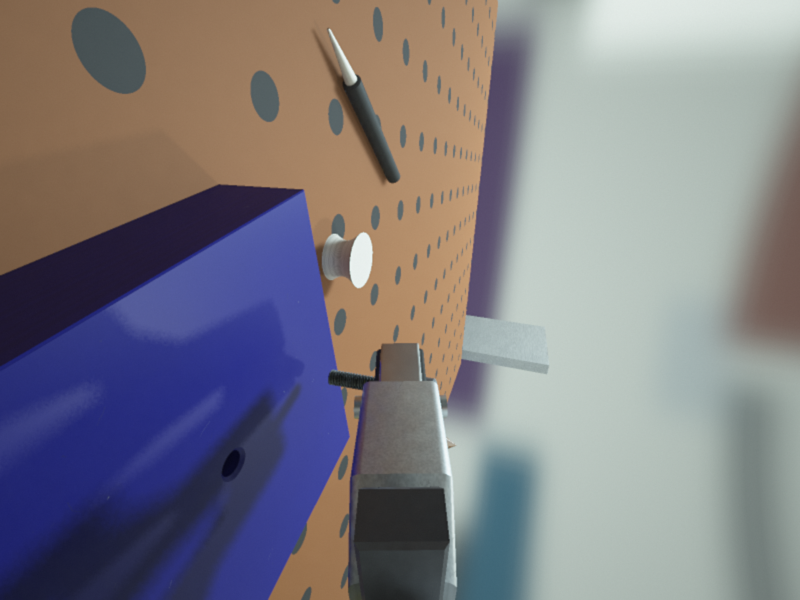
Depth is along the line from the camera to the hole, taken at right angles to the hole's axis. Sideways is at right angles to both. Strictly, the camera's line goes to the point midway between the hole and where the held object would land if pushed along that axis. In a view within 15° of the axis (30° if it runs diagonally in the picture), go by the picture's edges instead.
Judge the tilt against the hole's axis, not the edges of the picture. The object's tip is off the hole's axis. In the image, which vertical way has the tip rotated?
Down
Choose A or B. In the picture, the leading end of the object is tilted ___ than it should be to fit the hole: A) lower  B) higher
A
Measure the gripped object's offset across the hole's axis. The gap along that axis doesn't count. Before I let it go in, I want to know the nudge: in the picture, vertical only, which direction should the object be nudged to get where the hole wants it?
Down
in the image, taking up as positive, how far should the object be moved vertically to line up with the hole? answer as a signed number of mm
-28 mm
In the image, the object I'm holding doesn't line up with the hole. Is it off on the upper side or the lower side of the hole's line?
upper
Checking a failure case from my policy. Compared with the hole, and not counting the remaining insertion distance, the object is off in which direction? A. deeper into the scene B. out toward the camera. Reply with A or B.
A
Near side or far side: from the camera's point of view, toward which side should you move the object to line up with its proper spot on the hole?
Near side
